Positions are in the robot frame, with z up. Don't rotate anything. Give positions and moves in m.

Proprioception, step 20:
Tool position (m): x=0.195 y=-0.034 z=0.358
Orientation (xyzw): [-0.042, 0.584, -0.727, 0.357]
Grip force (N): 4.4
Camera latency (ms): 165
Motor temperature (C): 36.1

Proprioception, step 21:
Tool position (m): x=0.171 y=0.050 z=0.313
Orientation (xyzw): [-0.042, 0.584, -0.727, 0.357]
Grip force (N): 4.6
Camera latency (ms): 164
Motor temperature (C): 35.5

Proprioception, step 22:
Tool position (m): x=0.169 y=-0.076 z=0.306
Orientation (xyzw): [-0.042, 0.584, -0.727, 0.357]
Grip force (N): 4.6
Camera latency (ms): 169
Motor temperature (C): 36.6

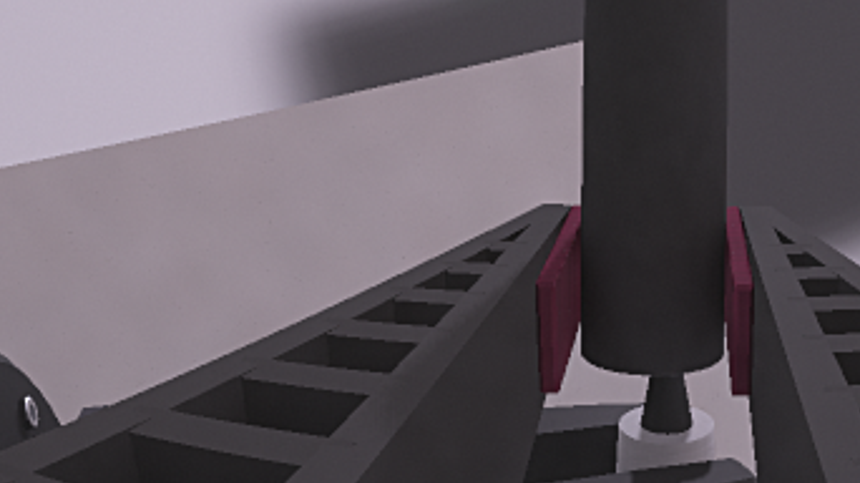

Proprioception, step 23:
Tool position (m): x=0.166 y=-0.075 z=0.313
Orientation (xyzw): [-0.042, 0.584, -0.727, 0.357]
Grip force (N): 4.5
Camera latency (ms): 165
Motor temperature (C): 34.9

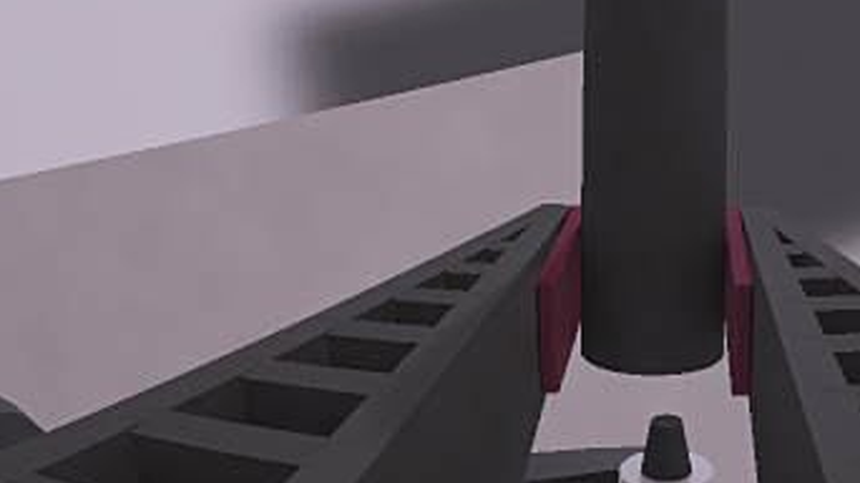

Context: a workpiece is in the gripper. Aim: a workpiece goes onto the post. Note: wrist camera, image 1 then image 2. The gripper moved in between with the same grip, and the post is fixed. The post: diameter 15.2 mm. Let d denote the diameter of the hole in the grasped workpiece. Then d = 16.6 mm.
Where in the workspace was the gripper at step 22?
x=0.169 y=-0.076 z=0.306
